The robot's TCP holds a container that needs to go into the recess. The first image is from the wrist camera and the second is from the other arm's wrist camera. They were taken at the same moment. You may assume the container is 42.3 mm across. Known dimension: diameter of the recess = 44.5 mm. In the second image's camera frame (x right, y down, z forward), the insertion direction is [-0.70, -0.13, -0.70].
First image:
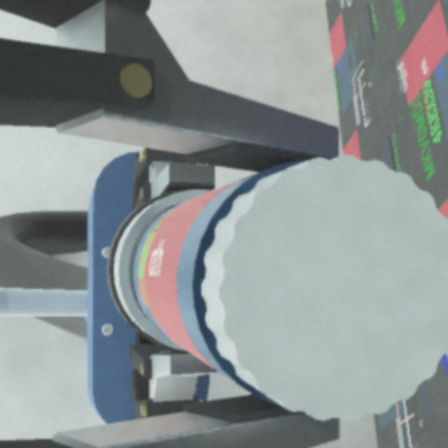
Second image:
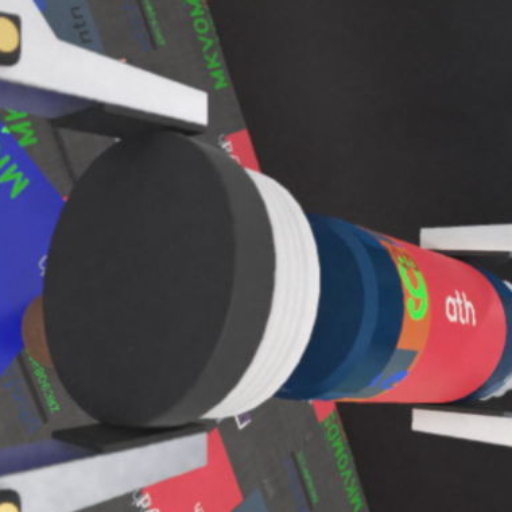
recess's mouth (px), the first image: [203, 270]
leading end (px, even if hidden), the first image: [210, 273]
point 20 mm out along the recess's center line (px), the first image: [217, 272]
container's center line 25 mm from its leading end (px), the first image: [232, 275]
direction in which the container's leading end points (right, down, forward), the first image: [-0.38, -0.01, 0.92]
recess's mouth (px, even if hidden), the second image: [215, 291]
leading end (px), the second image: [288, 304]
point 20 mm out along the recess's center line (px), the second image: [276, 302]
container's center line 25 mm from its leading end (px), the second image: [350, 314]
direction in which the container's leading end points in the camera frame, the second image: [-0.70, -0.13, -0.70]
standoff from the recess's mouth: 21.5 mm
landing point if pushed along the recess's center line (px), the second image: [224, 292]
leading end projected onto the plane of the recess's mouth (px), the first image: [195, 271]
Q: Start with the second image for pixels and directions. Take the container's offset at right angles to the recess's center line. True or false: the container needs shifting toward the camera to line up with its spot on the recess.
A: False
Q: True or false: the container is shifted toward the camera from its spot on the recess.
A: True
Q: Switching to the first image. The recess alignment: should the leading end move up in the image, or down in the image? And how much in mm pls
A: 0.2 mm up
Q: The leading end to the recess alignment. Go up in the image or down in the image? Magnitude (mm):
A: 0.2 mm up
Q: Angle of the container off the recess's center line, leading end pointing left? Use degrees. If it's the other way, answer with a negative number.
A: 0
